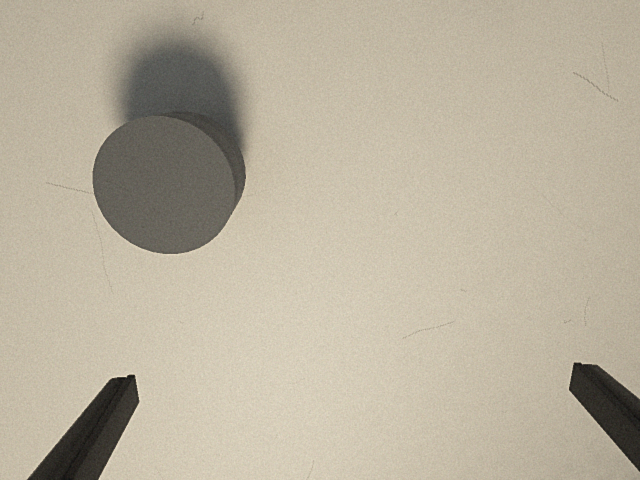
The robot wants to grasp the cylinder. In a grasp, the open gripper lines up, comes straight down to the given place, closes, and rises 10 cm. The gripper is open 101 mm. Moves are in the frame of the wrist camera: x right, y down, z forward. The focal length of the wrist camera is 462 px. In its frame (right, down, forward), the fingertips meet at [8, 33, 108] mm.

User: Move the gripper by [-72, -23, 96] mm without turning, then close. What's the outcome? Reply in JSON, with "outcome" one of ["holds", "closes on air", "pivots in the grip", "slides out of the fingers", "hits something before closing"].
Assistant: {"outcome": "closes on air"}

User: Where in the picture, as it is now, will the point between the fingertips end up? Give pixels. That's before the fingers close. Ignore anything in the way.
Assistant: [176, 261]

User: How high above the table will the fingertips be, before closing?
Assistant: 23 mm

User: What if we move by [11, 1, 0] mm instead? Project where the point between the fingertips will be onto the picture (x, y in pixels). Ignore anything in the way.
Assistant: [401, 384]

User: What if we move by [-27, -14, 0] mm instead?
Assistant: [239, 319]

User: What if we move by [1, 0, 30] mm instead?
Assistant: [352, 350]
